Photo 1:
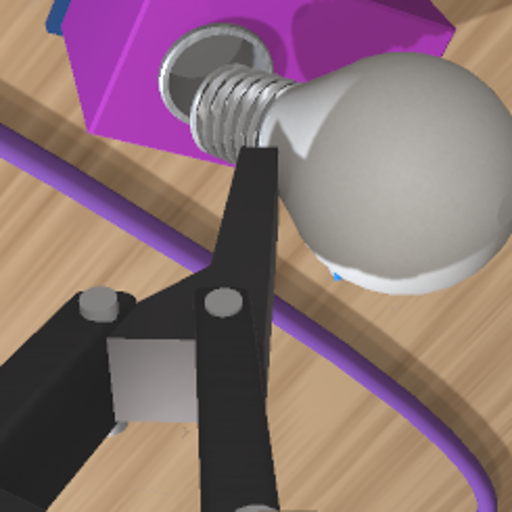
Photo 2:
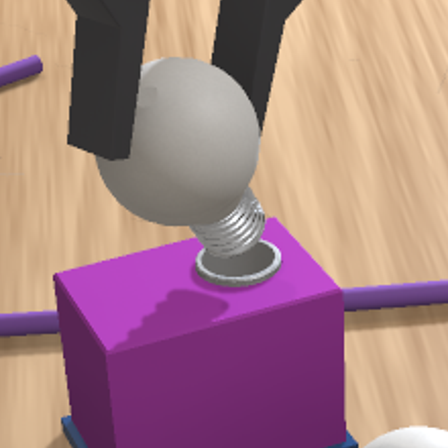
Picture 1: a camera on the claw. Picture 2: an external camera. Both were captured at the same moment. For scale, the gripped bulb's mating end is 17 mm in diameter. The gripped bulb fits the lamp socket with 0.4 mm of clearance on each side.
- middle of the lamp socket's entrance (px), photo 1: [217, 79]
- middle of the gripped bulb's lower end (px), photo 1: [222, 108]
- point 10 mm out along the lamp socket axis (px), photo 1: [231, 107]
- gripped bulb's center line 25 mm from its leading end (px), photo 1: [334, 147]
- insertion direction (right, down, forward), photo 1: [-0.29, -0.46, 0.84]
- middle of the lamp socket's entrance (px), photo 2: [237, 257]
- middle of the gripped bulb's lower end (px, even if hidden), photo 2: [233, 228]
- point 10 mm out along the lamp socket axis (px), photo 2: [235, 220]
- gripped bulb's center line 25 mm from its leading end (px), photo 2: [197, 174]
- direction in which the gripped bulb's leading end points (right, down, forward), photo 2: [0.38, 0.37, 0.85]
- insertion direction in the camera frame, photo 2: [0.09, 0.79, 0.60]
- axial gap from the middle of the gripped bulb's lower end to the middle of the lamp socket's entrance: 7.1 mm
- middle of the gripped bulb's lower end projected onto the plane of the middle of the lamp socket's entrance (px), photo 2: [234, 253]
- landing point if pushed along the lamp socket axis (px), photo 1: [213, 88]
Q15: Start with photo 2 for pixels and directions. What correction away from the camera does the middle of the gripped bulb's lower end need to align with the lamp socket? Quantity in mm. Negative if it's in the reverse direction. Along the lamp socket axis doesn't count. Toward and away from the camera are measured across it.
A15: -1.8
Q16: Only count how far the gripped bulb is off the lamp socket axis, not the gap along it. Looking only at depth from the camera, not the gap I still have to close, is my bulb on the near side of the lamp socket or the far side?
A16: It's on the far side.
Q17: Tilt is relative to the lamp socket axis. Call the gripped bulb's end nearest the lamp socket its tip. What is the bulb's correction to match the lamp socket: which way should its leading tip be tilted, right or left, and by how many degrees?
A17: Left, 17 degrees
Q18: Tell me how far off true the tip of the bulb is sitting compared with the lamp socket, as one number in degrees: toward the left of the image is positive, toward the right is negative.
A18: -17°
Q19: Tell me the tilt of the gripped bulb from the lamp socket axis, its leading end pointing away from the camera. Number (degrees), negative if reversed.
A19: +29
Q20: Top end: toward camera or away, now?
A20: toward
